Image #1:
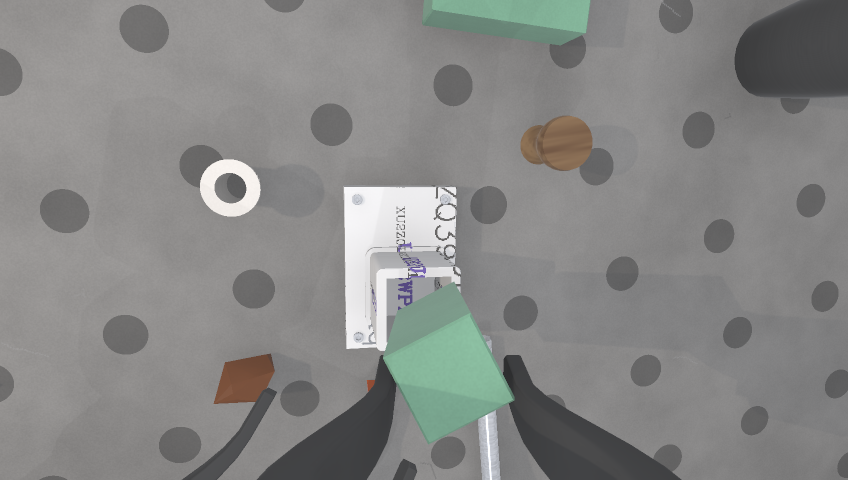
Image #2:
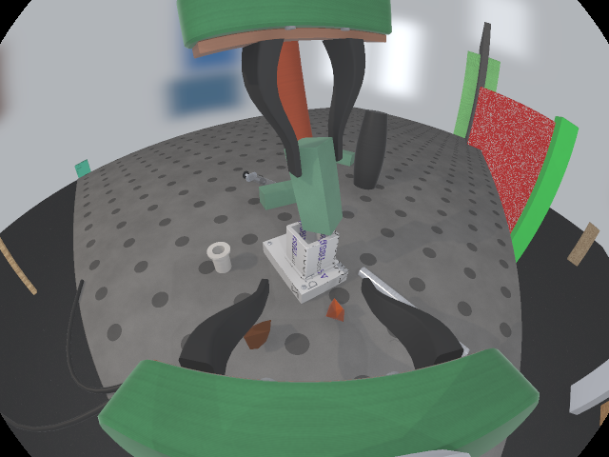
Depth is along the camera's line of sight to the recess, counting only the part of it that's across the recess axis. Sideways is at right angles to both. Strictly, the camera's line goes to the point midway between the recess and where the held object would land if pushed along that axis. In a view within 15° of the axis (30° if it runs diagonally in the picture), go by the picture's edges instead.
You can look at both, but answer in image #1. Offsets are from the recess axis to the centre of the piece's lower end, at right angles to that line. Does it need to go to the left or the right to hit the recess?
left

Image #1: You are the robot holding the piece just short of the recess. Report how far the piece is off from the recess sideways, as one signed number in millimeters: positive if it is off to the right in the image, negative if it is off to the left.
+4.2 mm

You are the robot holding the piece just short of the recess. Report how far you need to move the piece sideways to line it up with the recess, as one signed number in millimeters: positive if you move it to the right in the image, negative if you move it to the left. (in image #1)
-4.2 mm

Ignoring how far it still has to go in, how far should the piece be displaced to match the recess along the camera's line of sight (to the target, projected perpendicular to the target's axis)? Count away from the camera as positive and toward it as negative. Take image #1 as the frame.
-7.3 mm

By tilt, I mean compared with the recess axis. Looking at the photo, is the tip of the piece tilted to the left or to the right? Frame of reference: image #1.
To the right.

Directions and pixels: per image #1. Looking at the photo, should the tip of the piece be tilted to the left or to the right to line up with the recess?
To the left.

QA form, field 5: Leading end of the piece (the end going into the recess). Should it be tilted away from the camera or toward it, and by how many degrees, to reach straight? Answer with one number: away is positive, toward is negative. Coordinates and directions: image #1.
-12.0°

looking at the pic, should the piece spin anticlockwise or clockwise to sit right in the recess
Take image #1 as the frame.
clockwise

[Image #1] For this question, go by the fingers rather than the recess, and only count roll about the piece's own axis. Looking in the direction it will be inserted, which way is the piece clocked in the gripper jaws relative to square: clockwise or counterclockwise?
Counterclockwise

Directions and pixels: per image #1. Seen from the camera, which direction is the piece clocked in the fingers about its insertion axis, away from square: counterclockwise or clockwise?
counterclockwise
